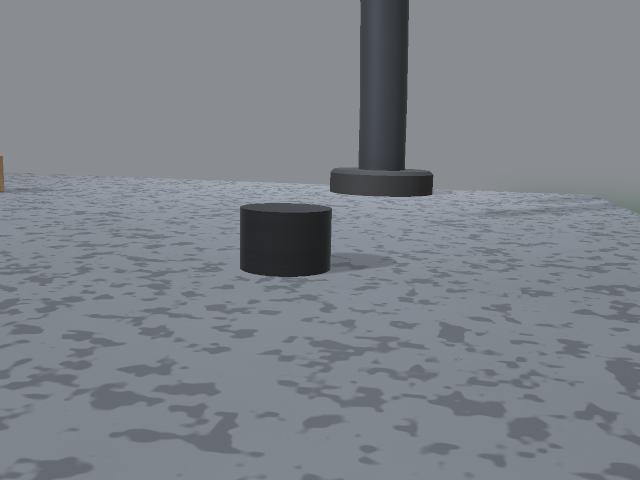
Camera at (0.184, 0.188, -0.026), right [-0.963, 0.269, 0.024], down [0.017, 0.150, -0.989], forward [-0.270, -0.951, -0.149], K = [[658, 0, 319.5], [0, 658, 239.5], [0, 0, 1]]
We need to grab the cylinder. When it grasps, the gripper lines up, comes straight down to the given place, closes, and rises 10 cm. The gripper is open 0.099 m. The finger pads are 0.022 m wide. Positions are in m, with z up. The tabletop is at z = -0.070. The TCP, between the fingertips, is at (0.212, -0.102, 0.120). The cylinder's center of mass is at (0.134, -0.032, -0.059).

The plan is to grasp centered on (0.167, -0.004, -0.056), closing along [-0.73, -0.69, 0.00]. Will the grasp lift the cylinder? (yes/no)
no

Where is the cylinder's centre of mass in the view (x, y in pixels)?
(285, 237)
